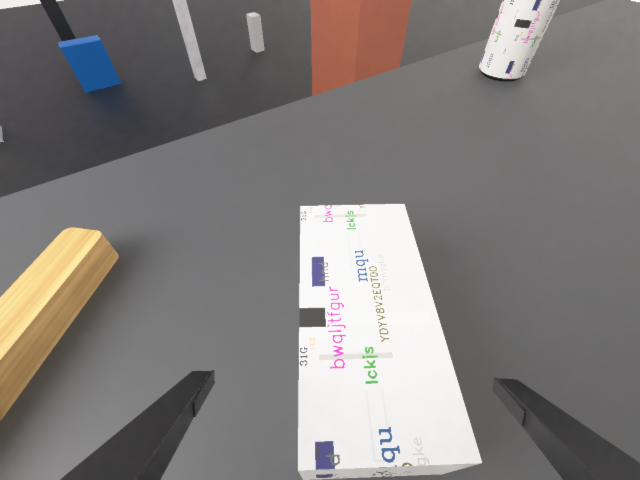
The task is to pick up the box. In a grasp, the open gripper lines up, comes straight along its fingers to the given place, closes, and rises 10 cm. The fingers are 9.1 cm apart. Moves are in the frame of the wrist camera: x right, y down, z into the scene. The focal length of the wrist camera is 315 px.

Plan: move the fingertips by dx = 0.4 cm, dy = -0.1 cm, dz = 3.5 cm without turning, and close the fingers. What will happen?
It's held firmly, and lifts cleanly.

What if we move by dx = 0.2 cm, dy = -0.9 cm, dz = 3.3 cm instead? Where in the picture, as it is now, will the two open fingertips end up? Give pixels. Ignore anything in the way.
(245, 321) and (455, 326)

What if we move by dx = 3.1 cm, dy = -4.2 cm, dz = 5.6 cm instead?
(313, 246) and (493, 249)
